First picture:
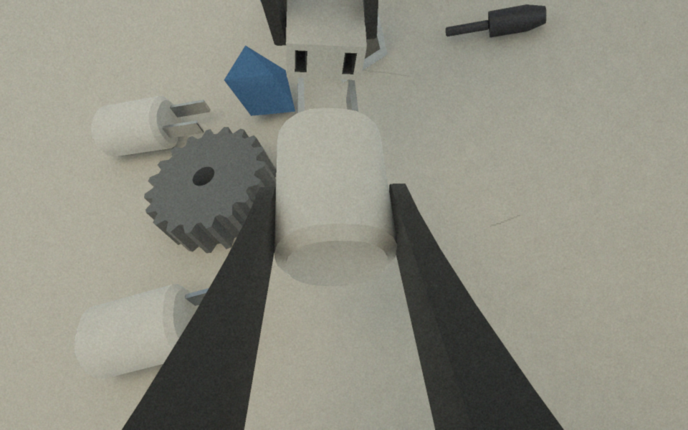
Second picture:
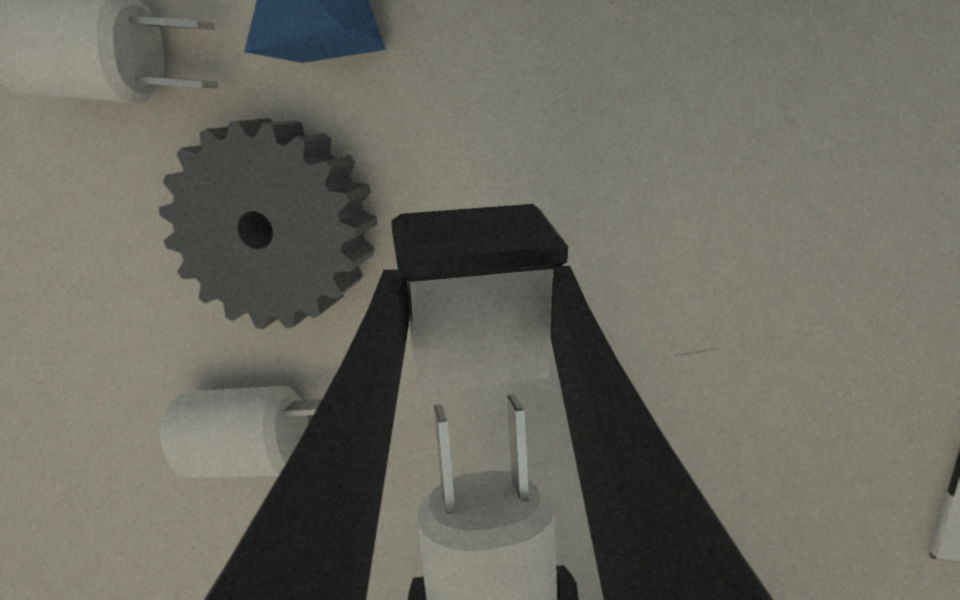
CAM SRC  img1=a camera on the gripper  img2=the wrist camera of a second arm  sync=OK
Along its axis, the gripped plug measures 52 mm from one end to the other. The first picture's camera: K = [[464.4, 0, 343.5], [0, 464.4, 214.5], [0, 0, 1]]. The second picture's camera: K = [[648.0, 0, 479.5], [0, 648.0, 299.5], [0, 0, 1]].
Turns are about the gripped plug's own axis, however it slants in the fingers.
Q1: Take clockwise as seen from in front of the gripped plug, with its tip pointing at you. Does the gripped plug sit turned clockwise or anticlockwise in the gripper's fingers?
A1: Anticlockwise
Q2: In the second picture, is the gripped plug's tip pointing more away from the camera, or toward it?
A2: Toward
